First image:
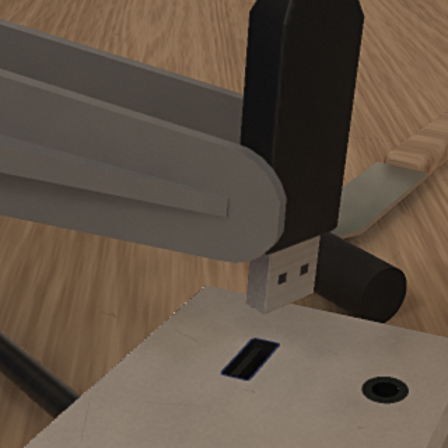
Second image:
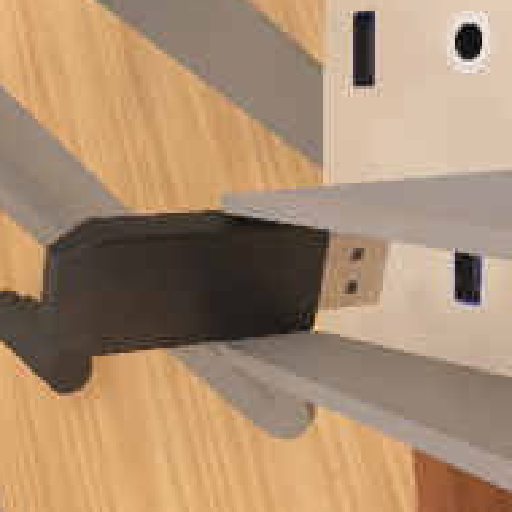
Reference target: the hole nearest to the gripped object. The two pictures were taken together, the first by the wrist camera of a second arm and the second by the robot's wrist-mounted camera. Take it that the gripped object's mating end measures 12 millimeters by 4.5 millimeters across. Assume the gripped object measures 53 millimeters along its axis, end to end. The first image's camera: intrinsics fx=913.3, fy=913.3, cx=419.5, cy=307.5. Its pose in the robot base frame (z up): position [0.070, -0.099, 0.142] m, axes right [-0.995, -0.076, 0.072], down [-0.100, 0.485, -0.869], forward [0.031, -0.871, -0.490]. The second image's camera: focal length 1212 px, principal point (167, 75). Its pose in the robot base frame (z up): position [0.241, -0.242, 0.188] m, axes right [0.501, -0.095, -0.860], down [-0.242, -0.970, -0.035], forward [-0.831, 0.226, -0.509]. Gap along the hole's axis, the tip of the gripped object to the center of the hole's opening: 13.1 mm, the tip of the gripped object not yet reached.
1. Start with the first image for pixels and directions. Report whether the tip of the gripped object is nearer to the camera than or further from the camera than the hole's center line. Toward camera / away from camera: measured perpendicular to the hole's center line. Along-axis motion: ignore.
Nearer
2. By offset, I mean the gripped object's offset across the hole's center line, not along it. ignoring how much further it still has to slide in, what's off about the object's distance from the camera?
it's too close
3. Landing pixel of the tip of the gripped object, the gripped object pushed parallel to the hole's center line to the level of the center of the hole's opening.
(280, 364)
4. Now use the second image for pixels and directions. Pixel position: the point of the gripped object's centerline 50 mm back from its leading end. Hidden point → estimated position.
(68, 289)
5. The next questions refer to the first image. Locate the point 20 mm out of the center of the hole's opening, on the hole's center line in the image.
(248, 256)
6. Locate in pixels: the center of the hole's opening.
(251, 358)
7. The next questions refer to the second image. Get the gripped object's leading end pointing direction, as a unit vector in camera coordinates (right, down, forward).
[0.90, -0.01, 0.44]
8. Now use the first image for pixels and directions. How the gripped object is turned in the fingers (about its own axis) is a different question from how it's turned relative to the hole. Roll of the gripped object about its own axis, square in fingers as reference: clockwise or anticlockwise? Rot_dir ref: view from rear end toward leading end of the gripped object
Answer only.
Clockwise
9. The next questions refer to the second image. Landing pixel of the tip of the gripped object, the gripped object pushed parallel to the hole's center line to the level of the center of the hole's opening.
(442, 258)
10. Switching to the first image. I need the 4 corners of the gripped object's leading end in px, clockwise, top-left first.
(244, 304), (294, 283), (313, 293), (264, 315)
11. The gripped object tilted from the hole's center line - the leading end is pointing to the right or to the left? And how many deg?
Left, 5 deg
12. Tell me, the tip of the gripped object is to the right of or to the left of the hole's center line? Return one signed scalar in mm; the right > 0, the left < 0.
5.1
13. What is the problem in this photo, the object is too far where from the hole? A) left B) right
B
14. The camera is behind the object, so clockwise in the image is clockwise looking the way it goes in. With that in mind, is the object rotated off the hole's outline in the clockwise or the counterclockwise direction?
It's rotated off in the clockwise direction.
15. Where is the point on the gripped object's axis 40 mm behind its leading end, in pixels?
(304, 61)
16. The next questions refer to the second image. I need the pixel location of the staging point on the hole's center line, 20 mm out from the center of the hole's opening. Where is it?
(366, 266)
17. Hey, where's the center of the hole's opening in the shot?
(467, 260)
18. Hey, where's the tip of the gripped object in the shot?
(377, 261)
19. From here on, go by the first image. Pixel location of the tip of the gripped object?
(280, 299)
